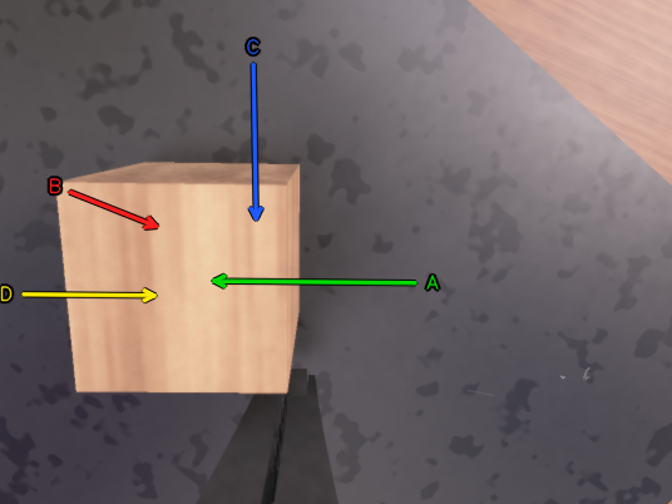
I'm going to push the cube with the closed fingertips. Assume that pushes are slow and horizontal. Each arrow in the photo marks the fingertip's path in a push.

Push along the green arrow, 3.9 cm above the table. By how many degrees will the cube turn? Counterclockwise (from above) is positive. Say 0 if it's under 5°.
0
